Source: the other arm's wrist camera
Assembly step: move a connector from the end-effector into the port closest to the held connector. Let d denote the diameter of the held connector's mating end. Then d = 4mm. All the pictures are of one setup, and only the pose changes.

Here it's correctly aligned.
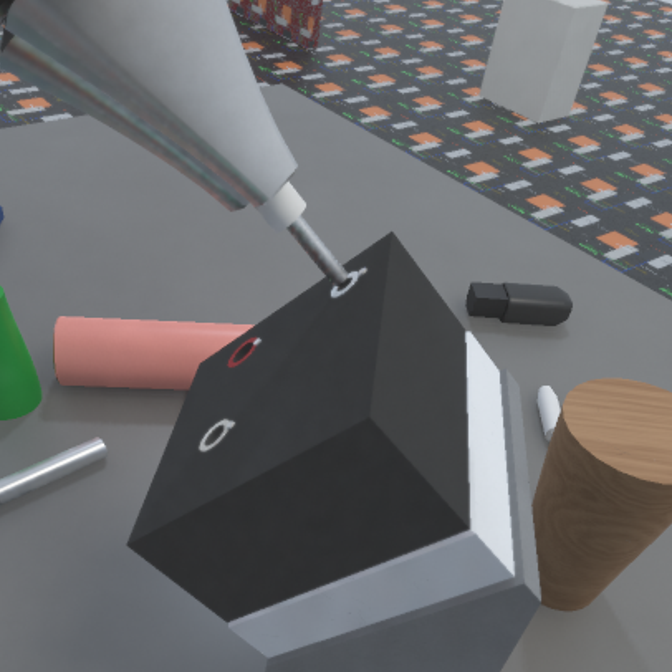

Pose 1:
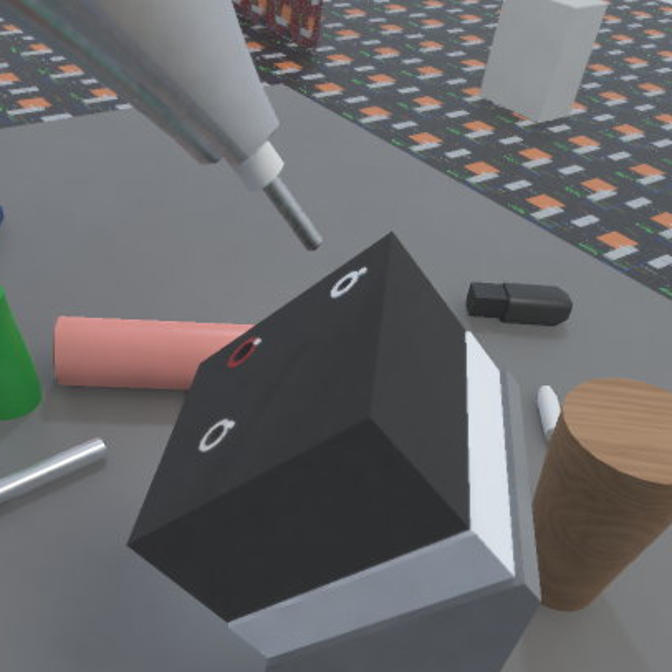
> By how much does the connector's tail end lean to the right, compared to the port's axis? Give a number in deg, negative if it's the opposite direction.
3

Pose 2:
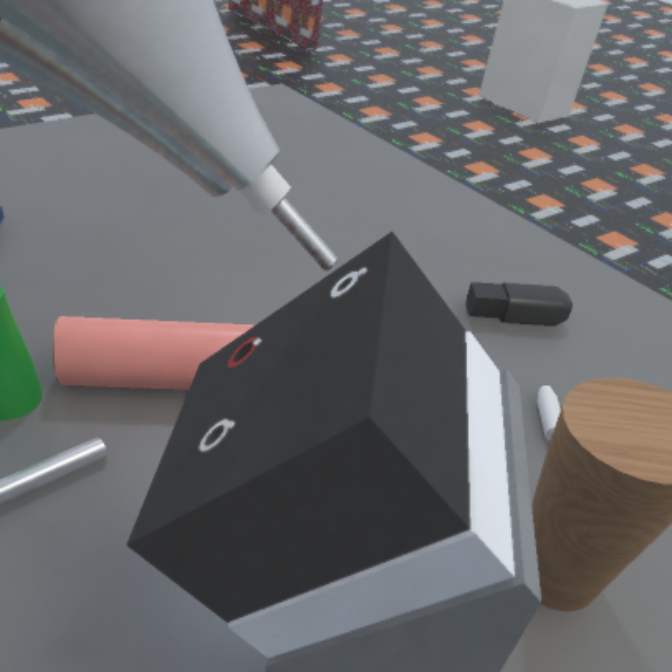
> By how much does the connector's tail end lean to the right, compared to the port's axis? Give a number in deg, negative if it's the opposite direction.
-2

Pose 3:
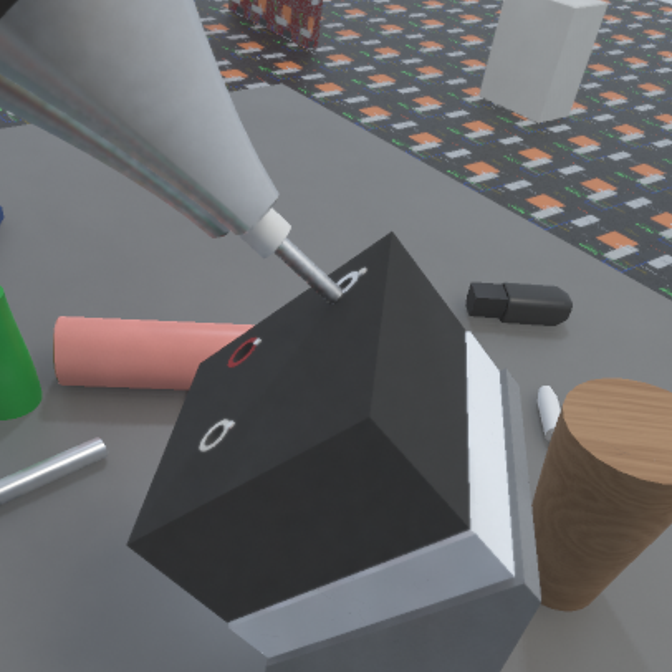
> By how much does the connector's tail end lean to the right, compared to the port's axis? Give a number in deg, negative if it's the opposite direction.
-7

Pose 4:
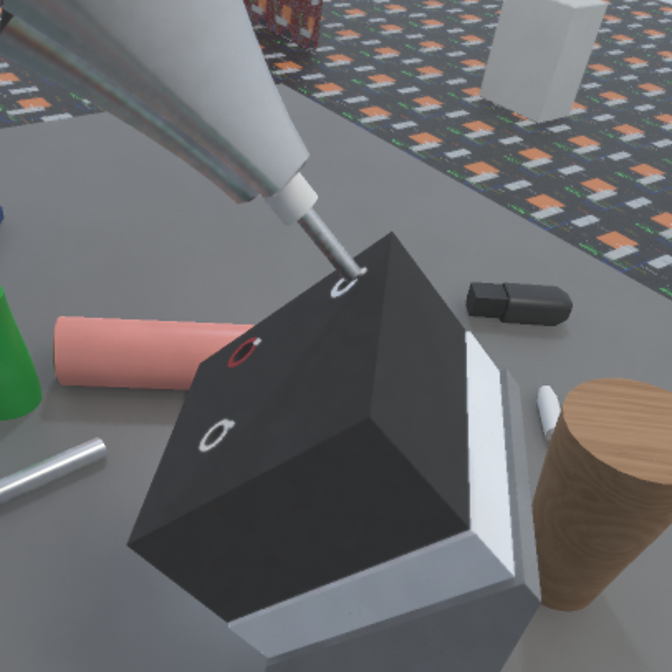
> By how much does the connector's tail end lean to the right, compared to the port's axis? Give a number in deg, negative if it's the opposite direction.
0

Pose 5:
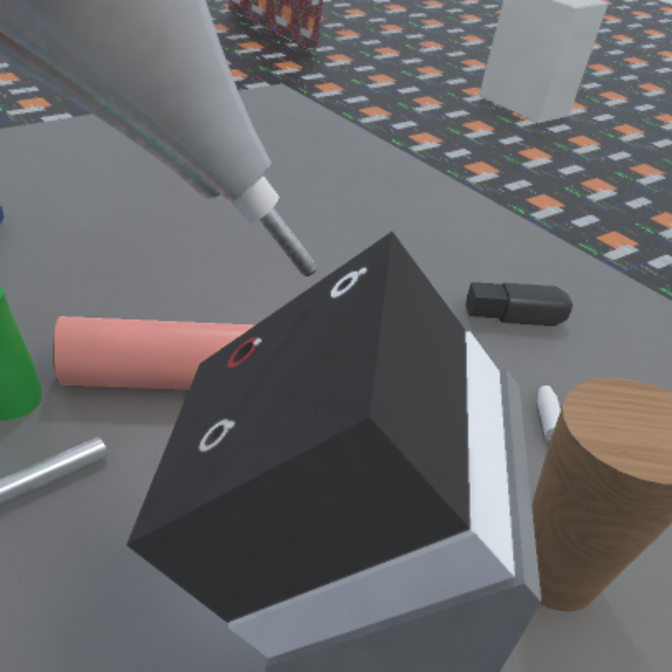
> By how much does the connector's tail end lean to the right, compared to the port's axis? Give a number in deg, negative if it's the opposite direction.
2

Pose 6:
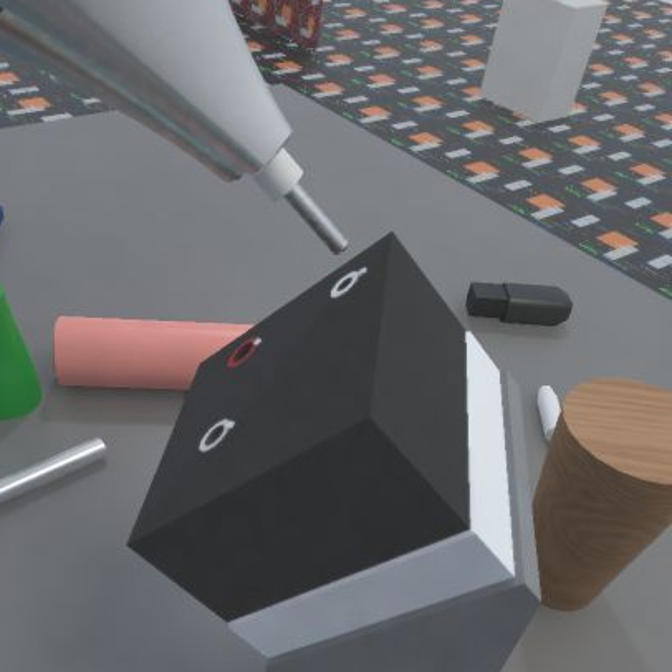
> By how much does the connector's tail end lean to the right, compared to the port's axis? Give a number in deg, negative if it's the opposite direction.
-2

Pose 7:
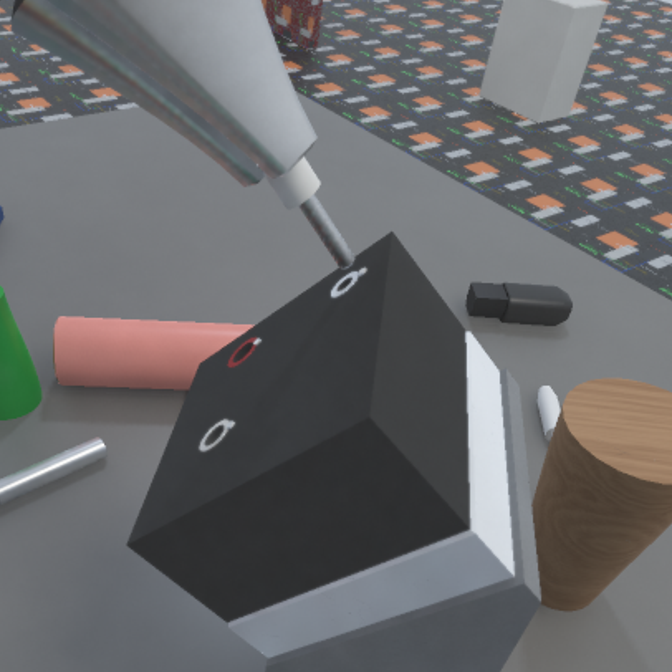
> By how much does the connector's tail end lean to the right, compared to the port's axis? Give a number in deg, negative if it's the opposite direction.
5
